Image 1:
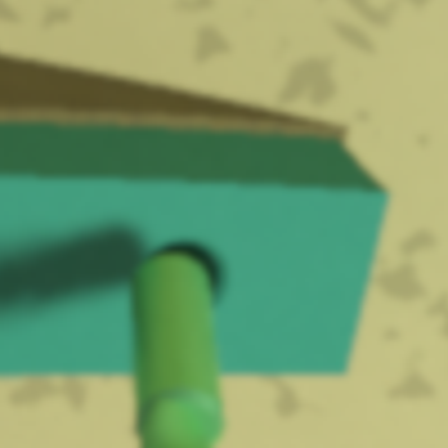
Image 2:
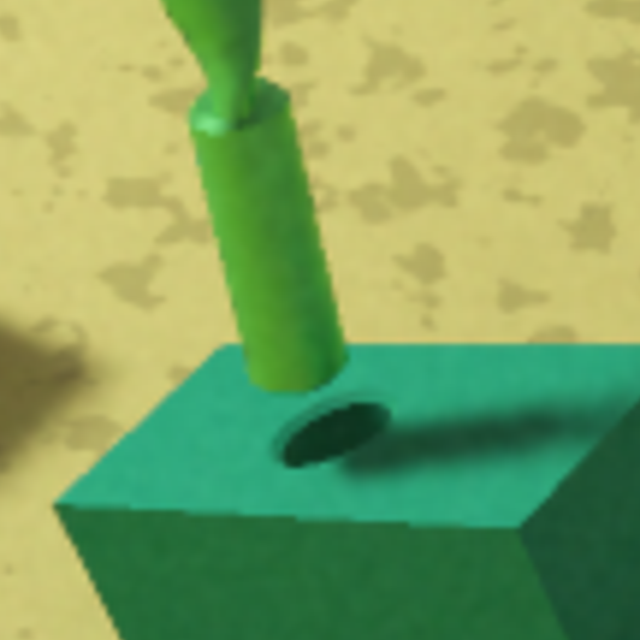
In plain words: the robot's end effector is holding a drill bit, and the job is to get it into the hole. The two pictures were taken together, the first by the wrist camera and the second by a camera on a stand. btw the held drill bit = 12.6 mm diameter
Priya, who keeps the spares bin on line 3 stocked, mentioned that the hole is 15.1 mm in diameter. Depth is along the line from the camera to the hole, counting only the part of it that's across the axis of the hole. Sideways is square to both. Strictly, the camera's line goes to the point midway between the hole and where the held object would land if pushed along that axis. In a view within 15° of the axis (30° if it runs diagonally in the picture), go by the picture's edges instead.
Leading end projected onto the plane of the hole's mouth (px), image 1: (150,251)
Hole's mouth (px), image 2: (332,427)
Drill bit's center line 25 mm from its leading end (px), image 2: (259,198)
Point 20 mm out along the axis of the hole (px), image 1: (211,340)
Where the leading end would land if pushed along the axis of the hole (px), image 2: (339,455)

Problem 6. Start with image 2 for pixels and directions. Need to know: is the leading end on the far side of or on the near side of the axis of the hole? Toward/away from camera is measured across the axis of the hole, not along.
Near side

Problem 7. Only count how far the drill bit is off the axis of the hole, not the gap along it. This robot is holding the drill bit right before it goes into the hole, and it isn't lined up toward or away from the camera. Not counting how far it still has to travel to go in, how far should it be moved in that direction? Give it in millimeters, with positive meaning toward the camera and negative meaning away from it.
-8.5 mm
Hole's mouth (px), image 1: (180,282)
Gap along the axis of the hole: 12.5 mm
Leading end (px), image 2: (300,373)

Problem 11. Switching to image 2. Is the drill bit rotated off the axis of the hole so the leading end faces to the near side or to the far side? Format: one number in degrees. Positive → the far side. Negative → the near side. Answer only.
6.2
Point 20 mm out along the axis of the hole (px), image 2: (270,296)
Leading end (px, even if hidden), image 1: (169,284)
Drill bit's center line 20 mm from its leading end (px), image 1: (174,354)
